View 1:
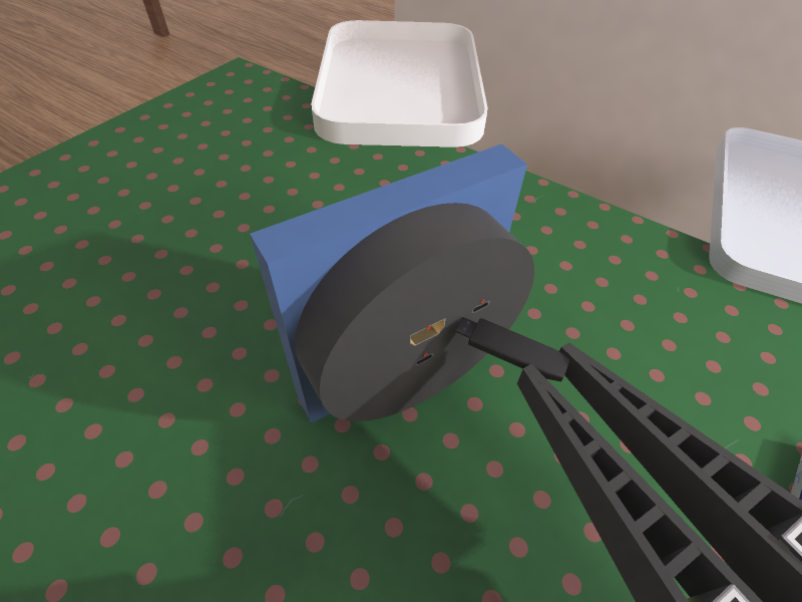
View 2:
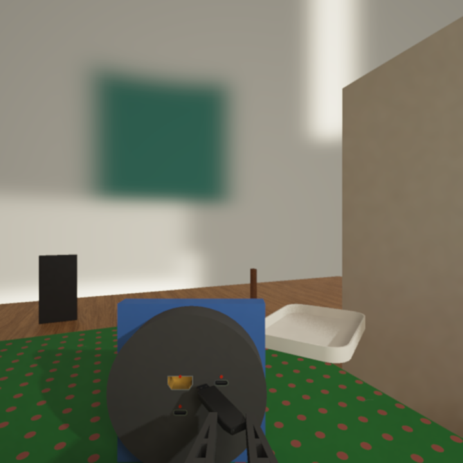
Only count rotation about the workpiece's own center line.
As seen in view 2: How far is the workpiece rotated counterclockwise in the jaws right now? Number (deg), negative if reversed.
1
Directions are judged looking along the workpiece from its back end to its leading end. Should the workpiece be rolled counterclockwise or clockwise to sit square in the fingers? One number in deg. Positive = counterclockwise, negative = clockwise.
-1
